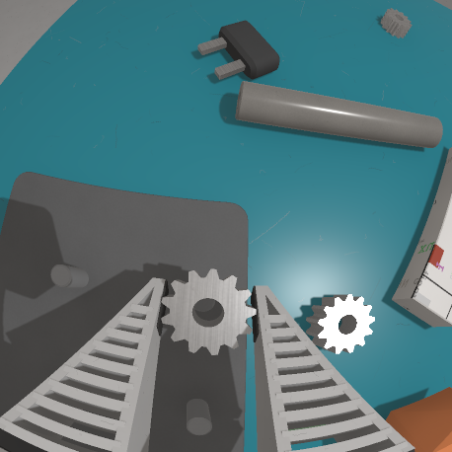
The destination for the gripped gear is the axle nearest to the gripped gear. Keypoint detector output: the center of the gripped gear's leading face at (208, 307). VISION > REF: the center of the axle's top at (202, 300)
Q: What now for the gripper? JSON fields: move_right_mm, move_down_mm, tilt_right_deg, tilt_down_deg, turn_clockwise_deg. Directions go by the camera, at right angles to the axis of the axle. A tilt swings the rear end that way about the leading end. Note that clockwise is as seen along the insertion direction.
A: {"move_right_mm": -1.8, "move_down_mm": -2.5, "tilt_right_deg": 4, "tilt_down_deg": -1, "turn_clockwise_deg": 0}
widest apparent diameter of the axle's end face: 22 px
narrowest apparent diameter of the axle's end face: 20 px
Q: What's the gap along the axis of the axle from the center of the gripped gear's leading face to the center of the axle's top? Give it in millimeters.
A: Unclear when looking along the axis: probably 1 to 13 mm. A side view would help.
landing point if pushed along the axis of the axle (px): (207, 306)
